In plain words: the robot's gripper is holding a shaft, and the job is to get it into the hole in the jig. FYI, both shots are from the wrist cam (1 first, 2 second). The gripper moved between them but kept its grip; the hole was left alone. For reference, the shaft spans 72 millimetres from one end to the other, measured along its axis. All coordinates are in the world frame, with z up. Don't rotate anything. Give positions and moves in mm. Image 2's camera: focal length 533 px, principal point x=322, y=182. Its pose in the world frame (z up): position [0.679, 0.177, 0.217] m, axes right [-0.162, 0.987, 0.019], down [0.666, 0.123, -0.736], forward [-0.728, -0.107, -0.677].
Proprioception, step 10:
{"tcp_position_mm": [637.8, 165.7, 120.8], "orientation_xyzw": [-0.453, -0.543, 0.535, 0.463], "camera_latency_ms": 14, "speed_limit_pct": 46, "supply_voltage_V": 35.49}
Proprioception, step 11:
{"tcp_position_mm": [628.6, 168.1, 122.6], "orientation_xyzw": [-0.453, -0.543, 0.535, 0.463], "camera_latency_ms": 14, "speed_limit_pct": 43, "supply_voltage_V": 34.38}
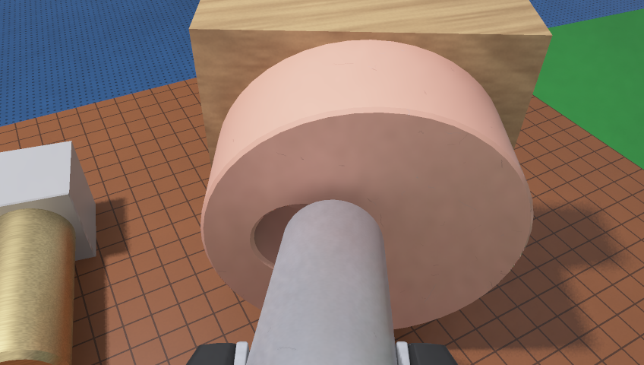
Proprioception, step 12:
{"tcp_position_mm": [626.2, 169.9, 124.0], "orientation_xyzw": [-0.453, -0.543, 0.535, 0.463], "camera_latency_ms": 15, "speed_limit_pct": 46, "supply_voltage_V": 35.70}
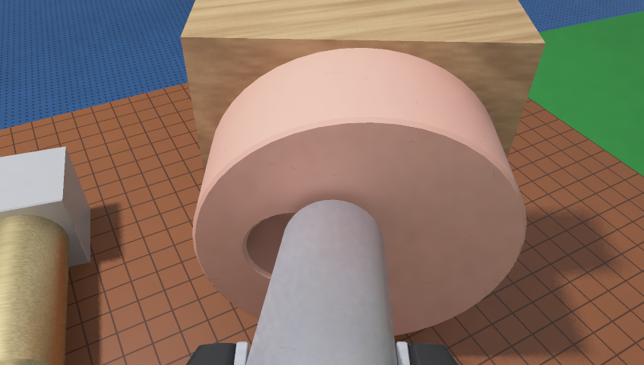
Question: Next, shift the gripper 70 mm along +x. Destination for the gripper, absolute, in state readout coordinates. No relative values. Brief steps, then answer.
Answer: Now at [626.2, 169.9, 124.0]
Move by [70.0, 0.0, 0.0]
x: 626.2 + 70.0 = 696.2
y: 169.9 + 0.0 = 169.9
z: 124.0 + 0.0 = 124.0
=> [696.2, 169.9, 124.0]
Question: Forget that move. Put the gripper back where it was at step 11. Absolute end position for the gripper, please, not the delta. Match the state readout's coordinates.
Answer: [628.6, 168.1, 122.6]
